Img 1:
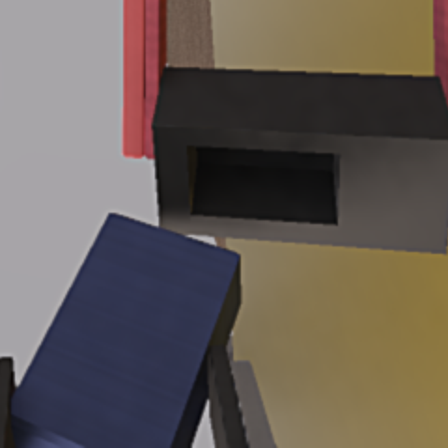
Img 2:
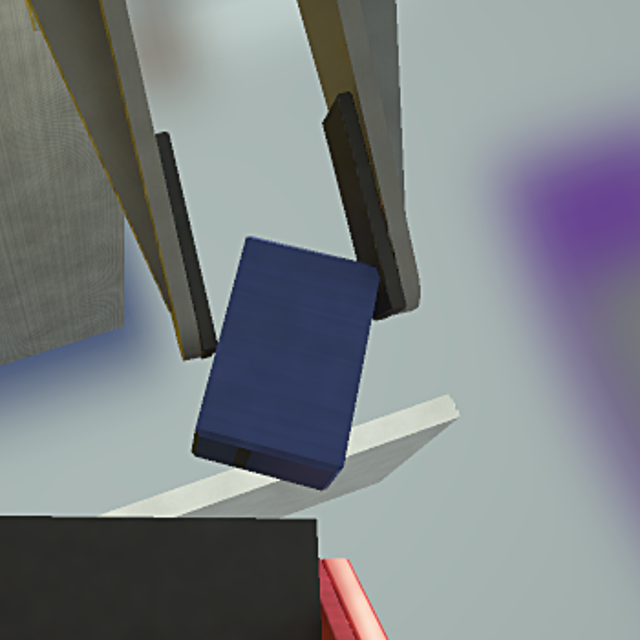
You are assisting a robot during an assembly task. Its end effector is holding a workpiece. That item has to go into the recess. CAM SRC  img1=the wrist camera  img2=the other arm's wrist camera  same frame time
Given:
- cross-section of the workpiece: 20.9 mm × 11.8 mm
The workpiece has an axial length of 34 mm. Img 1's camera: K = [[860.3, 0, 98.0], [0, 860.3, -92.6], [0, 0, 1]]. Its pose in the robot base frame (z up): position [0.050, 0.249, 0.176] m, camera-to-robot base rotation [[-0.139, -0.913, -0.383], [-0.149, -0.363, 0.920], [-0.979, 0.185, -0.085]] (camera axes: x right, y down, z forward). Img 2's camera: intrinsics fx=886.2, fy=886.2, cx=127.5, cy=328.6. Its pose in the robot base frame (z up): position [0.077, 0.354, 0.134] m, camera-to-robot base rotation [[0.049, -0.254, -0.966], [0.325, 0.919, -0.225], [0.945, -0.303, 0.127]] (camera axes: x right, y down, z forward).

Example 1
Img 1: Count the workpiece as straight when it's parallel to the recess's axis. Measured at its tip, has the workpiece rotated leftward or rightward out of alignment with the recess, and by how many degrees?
Rightward, 14°
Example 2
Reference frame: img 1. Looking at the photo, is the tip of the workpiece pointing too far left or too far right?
It's pointing too far right.
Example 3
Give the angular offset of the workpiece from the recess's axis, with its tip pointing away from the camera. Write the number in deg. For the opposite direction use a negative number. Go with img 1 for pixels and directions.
-11
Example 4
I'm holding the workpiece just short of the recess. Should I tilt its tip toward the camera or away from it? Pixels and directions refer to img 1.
Away from the camera.
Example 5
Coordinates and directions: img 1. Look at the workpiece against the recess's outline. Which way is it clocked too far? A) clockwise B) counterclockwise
A
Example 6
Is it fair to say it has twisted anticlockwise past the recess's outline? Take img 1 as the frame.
No
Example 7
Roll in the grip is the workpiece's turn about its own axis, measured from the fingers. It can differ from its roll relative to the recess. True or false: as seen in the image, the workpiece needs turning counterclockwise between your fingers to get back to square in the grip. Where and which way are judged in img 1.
False
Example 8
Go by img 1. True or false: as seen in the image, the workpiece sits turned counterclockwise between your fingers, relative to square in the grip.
True
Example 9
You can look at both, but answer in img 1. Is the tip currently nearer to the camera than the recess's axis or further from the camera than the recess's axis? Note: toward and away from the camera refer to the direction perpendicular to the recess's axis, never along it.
Further
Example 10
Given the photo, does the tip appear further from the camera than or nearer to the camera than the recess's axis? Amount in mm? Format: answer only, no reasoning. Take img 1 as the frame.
7.9 mm further
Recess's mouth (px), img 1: [262, 185]
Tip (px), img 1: [176, 252]
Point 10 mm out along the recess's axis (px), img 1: [261, 233]
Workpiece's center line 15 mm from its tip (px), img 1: [138, 340]
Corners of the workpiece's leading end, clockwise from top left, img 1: [116, 213], [236, 252], [238, 293], [122, 253]
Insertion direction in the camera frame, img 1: [0.19, -0.40, 0.90]
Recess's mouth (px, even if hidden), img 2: [175, 521]
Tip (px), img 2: [262, 464]
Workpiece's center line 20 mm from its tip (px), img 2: [290, 341]
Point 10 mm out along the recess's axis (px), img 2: [174, 446]
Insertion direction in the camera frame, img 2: [-0.01, 0.97, -0.25]
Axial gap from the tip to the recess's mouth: 8.4 mm
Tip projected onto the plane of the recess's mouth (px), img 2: [263, 524]
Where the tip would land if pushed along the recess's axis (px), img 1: [182, 213]
